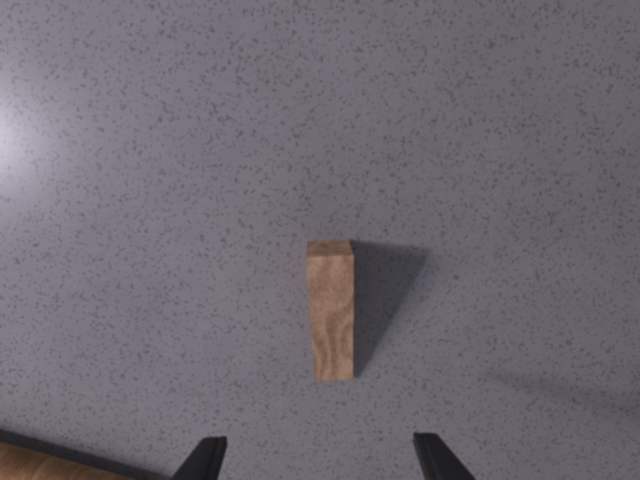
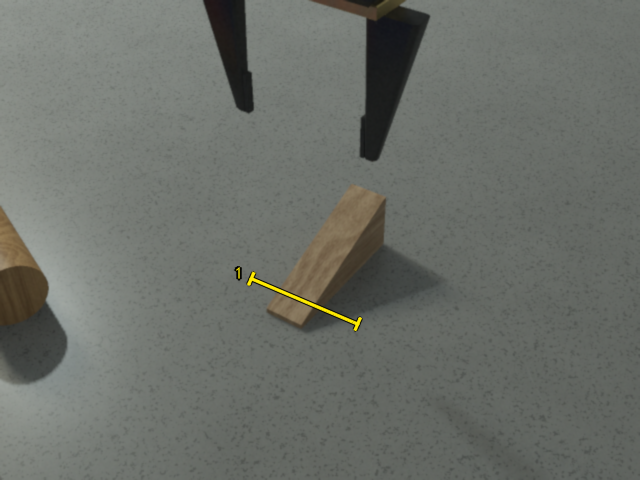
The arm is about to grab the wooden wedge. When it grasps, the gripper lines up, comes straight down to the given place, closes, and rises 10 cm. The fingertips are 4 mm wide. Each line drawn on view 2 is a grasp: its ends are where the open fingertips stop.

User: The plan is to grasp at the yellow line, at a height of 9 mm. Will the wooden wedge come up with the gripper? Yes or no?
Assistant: No
